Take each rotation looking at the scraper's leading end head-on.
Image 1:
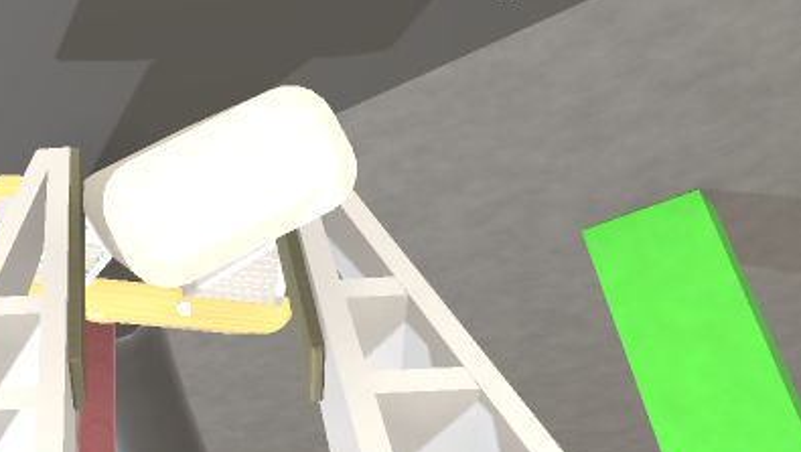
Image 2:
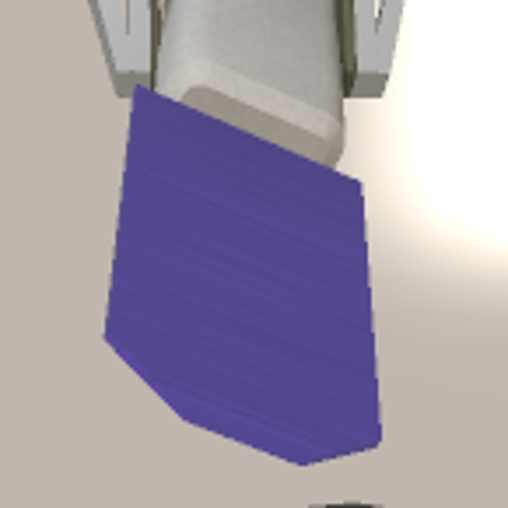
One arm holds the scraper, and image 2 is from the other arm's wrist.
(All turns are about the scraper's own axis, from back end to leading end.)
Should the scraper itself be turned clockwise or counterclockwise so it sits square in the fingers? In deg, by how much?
Counterclockwise, 23°
